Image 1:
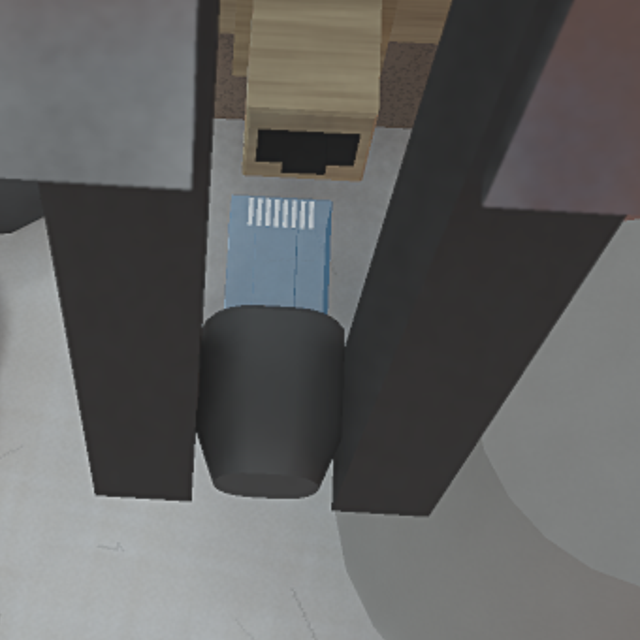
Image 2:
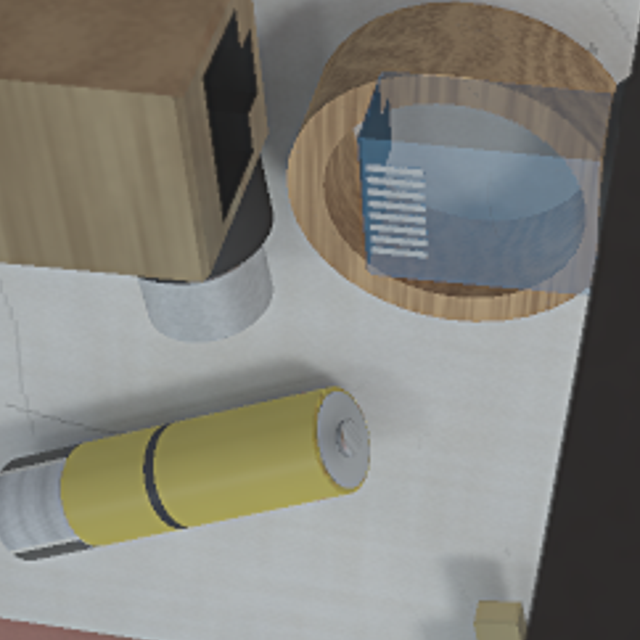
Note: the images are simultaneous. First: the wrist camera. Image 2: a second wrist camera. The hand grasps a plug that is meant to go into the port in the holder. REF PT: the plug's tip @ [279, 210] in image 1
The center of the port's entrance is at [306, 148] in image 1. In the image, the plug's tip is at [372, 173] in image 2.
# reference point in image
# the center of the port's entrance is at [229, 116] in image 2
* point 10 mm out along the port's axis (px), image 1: [303, 222]
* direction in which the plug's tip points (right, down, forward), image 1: [0.07, -0.96, 0.27]
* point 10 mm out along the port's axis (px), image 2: [388, 132]
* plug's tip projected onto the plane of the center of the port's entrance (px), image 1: [283, 143]
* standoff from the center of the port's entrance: 9.0 mm
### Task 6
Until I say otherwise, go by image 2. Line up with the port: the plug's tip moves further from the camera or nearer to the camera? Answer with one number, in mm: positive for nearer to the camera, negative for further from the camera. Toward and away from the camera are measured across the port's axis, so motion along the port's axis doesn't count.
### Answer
1.4
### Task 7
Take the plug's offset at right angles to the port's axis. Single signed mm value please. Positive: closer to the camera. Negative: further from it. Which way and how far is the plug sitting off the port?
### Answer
-1.4
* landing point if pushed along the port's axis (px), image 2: [230, 159]
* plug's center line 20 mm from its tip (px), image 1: [271, 368]
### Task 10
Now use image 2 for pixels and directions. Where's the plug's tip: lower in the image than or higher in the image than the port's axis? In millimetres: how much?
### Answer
2.7 mm lower
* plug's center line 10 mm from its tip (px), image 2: [529, 188]
